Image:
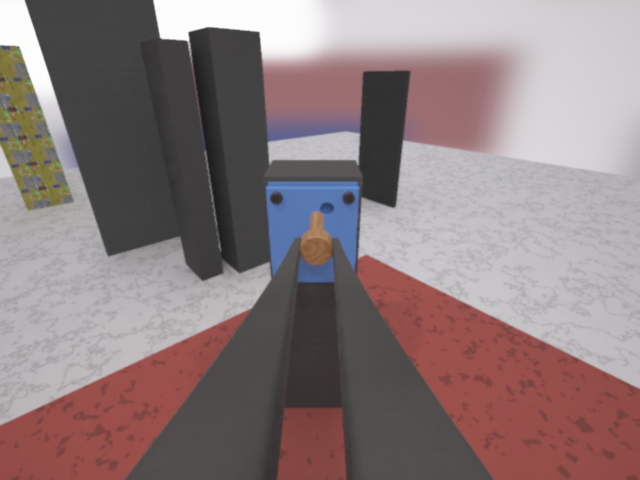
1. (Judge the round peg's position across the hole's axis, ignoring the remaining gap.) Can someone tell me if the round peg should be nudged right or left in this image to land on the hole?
It should be nudged right.
